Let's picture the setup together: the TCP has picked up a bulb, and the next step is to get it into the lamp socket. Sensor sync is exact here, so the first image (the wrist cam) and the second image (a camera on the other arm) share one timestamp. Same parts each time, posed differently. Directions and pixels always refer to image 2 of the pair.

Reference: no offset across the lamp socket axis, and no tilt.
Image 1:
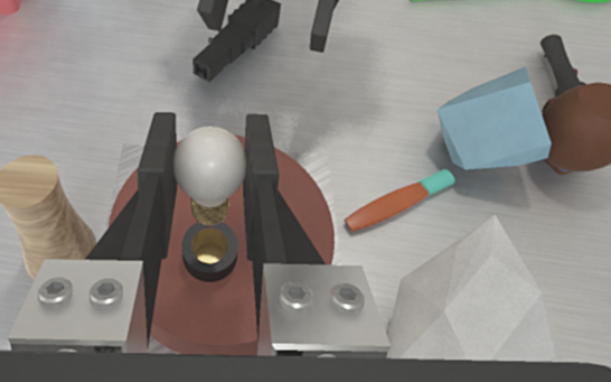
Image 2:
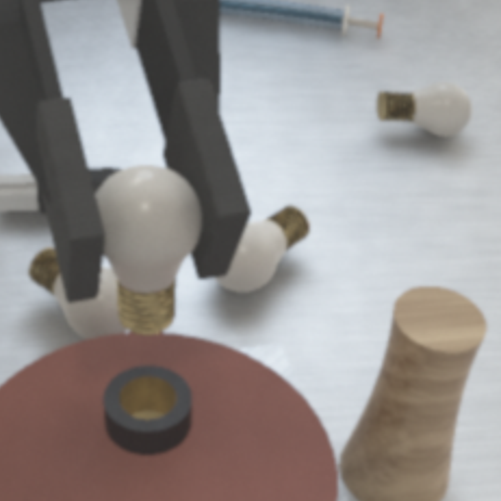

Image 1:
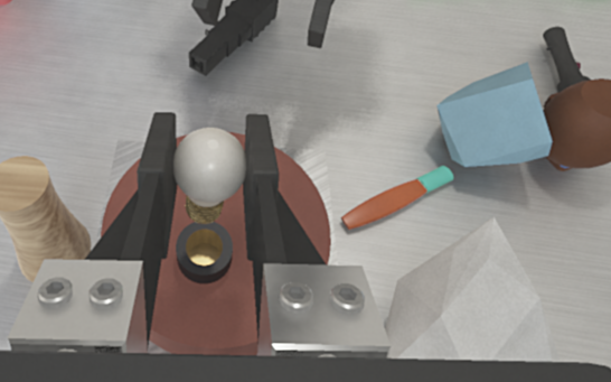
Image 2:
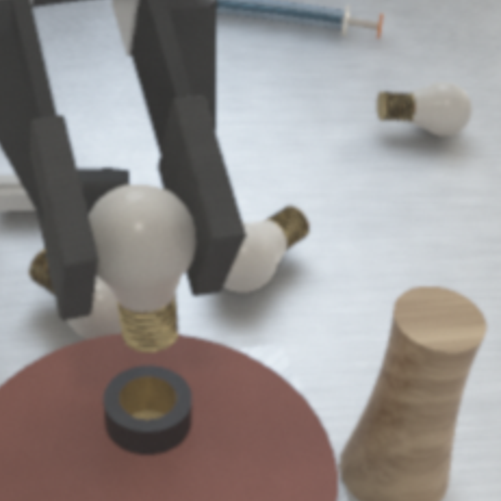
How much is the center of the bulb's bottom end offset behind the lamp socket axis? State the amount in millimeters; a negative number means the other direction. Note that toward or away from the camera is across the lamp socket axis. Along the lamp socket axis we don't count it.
-2.9

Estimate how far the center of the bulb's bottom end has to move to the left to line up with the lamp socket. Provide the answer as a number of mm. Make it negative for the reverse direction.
+0.8

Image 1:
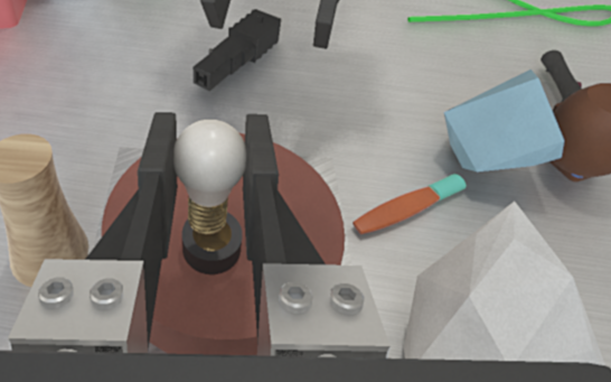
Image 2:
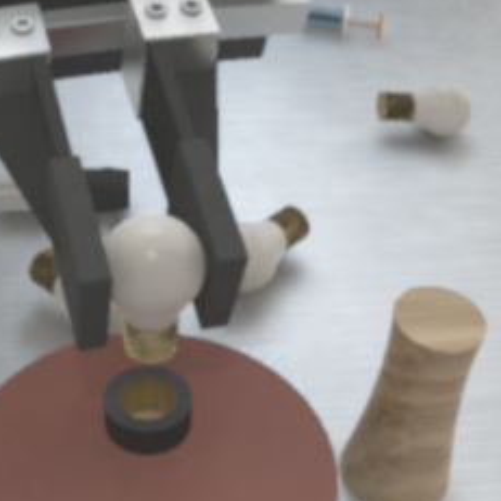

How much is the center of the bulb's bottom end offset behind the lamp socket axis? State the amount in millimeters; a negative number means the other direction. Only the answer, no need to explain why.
+4.2

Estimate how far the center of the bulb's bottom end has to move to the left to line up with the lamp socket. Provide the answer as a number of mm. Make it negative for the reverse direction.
+0.7

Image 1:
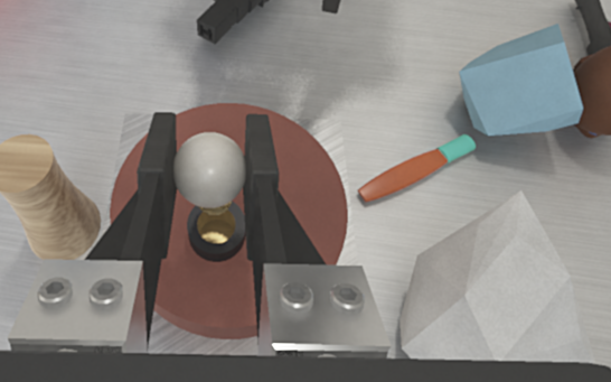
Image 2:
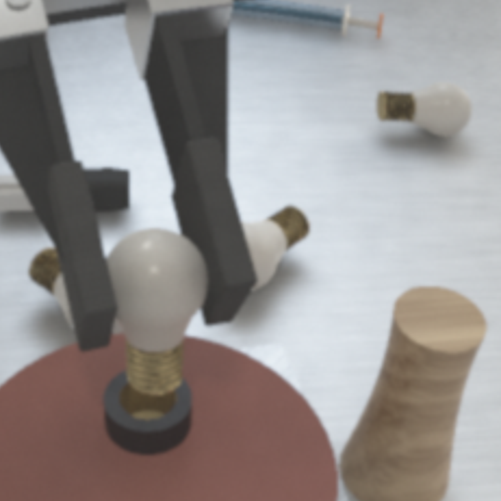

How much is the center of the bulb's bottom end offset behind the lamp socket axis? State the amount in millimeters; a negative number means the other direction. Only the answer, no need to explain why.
-4.3

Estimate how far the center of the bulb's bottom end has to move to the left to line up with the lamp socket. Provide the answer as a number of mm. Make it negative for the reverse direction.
+1.6

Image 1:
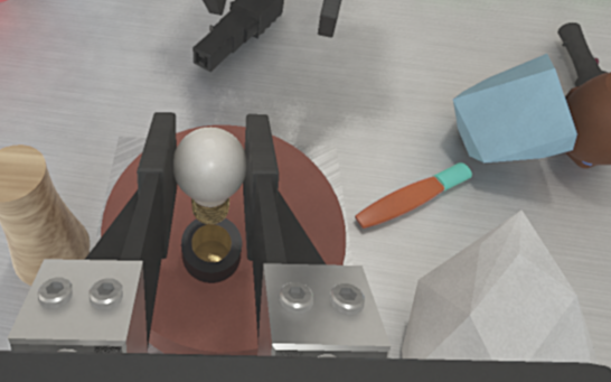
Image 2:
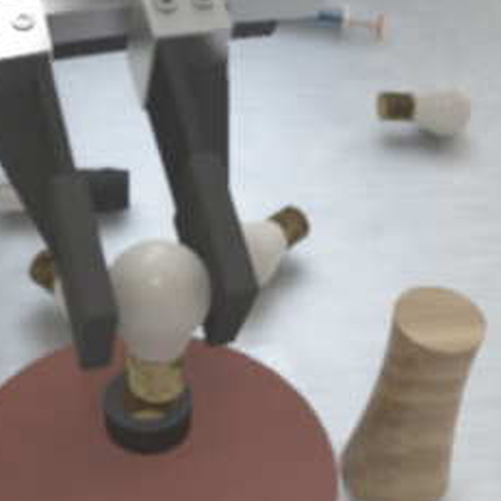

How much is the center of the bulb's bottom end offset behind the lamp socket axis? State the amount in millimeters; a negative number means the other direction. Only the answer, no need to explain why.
-5.9

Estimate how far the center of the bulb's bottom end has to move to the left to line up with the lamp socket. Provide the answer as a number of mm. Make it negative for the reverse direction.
+2.0
